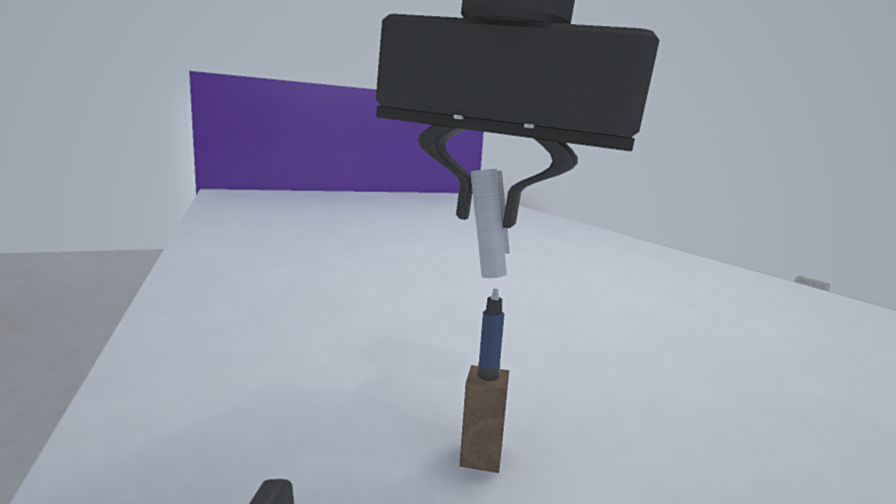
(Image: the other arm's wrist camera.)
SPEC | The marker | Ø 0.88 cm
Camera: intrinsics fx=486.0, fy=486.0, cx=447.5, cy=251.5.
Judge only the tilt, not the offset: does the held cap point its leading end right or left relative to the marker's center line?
Right

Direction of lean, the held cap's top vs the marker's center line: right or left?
Left
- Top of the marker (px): (495, 289)
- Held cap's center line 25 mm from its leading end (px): (489, 227)
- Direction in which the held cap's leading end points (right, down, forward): [0.11, 0.99, 0.12]
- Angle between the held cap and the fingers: 16°
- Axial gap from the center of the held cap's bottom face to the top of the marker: 6.6 mm
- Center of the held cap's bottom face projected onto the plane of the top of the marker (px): (493, 288)
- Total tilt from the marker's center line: 12°
